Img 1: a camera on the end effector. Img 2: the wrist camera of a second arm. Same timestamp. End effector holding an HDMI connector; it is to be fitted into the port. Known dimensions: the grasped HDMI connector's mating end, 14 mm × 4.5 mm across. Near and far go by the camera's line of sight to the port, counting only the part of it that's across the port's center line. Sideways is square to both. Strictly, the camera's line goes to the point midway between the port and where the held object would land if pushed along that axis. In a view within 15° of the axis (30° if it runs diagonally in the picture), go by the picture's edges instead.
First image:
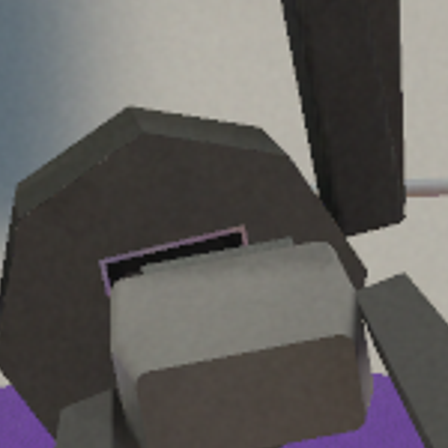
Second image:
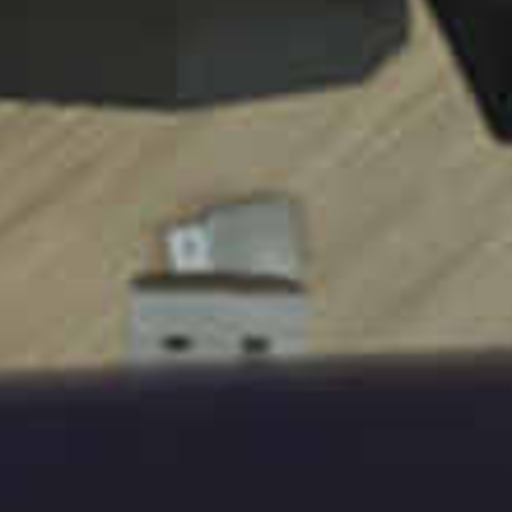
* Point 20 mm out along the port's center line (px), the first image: (207, 334)
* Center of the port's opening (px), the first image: (178, 270)
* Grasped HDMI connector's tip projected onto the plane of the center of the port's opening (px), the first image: (195, 227)
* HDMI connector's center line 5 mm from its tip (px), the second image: (213, 341)
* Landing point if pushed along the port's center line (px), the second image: (215, 75)
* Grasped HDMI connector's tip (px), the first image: (220, 273)
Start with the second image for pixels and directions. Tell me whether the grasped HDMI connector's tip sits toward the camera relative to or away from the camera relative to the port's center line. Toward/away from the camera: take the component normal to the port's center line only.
Toward
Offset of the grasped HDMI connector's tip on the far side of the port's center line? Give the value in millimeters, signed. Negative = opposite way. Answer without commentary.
-4.0
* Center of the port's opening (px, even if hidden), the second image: (179, 64)
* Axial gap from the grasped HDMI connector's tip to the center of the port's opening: 16.5 mm
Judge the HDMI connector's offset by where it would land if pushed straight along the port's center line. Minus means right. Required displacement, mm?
2.9 mm
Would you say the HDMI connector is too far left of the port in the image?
No
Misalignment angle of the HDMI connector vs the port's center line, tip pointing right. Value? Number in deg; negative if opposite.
5
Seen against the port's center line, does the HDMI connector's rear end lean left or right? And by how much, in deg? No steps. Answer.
5 deg left
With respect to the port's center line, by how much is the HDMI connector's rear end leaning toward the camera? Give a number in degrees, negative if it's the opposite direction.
-1
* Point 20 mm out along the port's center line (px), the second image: (183, 306)
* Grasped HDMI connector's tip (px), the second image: (218, 279)
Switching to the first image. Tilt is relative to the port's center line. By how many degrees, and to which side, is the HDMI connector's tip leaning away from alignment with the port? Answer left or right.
5 degrees, right
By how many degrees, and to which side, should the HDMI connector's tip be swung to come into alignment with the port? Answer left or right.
5 degrees, left
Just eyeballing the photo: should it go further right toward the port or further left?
It should go further left.
